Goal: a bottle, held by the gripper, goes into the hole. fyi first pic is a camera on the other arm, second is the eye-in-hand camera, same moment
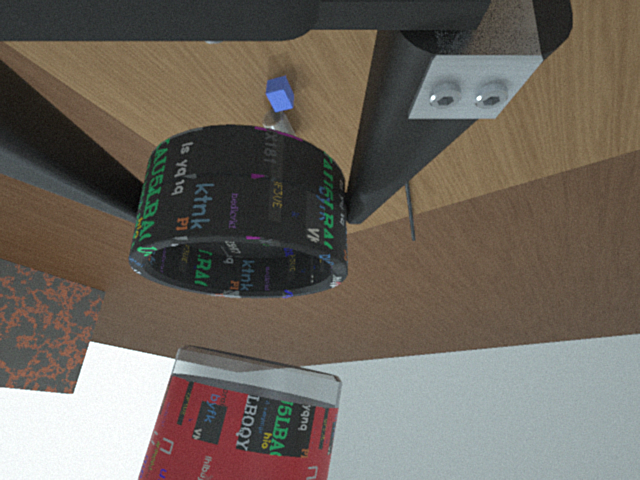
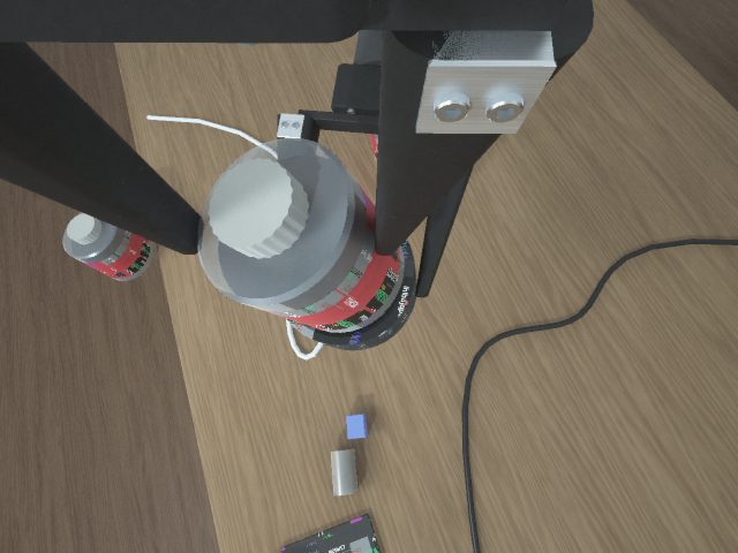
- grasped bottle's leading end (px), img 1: (263, 361)
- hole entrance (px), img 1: (243, 275)
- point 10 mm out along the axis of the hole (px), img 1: (242, 299)
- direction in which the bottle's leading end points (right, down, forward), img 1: [0.19, -0.92, 0.35]
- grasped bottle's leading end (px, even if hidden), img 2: (344, 270)
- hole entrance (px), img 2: (342, 272)
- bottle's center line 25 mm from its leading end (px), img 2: (323, 255)
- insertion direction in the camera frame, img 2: [0.14, 0.24, 0.96]
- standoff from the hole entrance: 33.5 mm
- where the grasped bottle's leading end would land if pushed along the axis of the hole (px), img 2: (354, 284)
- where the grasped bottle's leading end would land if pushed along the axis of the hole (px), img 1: (267, 279)
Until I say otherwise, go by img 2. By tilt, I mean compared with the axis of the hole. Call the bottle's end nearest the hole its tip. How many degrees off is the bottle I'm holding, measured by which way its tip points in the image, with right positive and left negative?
11°
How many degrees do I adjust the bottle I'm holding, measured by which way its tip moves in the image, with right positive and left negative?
-11°
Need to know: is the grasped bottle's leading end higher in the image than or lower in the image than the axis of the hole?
lower
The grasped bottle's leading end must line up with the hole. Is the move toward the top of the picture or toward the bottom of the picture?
up
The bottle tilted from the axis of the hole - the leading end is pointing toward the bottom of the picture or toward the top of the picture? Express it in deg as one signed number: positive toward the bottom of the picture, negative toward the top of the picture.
1
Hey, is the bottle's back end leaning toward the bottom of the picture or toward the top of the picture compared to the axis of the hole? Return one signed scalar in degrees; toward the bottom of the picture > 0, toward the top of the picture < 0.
-1
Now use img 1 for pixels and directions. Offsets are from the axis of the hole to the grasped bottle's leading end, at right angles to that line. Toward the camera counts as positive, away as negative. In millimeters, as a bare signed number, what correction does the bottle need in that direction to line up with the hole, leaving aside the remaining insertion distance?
4.9
